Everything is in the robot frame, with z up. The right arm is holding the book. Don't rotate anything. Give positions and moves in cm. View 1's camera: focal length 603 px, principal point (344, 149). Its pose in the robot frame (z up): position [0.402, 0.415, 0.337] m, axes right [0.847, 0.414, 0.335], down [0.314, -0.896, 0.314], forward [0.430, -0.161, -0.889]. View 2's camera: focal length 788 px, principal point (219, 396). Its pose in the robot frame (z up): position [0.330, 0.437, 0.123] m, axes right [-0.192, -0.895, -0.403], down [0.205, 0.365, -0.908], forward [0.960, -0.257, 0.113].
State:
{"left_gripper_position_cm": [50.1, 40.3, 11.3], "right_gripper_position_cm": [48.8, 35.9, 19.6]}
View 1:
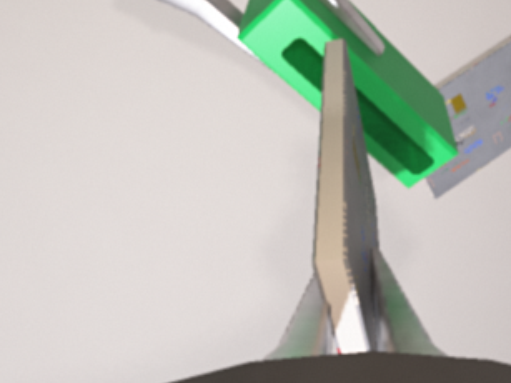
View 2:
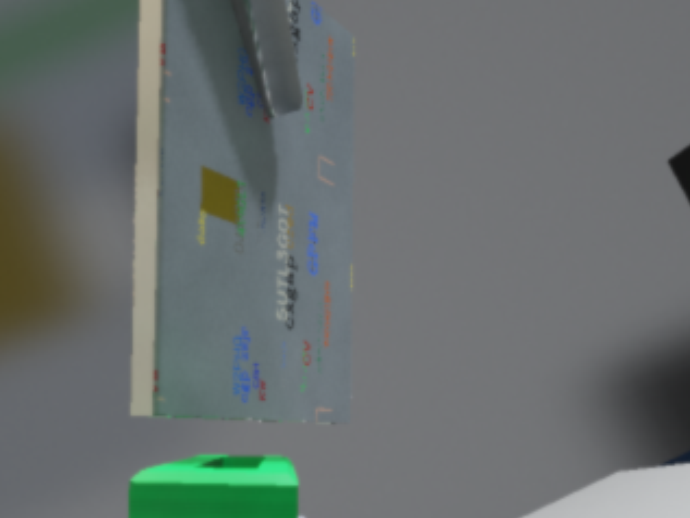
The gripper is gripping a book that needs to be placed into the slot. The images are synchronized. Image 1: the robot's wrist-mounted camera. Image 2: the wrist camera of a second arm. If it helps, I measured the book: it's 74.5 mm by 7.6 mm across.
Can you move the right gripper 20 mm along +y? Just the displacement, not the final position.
[0.0, 2.0, 0.0]
